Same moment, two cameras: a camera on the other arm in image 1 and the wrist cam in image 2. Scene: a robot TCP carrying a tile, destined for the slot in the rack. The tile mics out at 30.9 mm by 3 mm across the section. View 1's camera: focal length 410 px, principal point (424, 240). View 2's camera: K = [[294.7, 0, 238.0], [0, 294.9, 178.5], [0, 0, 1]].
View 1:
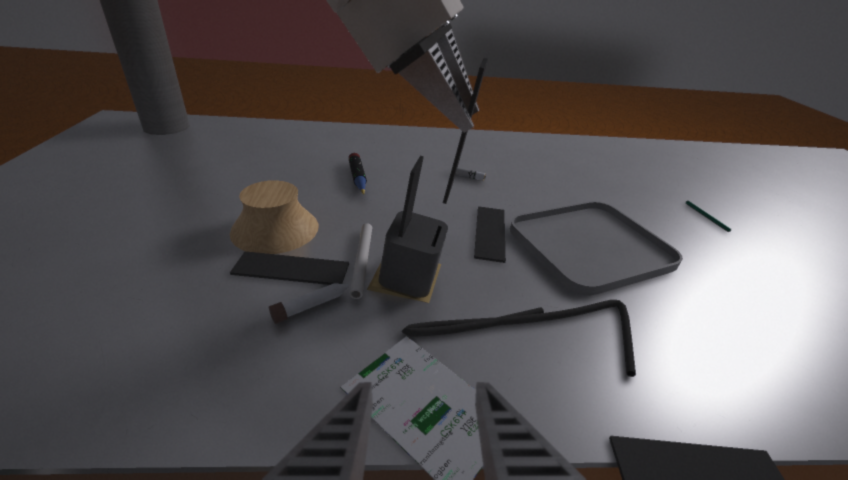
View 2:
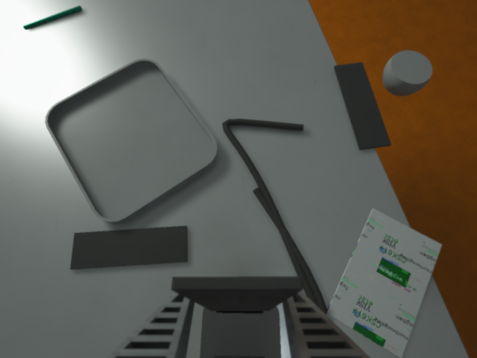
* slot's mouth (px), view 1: (436, 235)
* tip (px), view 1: (447, 194)
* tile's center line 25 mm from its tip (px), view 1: (455, 165)
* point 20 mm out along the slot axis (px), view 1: (441, 216)
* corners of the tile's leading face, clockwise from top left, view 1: (448, 185), (452, 186), (446, 204), (442, 203)
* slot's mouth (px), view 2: (239, 310)
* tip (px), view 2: (239, 307)
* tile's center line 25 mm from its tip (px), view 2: (239, 304)
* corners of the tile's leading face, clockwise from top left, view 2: (211, 304), (268, 304), (268, 310), (211, 310)
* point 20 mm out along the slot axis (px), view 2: (239, 309)
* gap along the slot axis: 41.1 mm
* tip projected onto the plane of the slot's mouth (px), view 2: (239, 310)
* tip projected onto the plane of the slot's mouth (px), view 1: (436, 235)
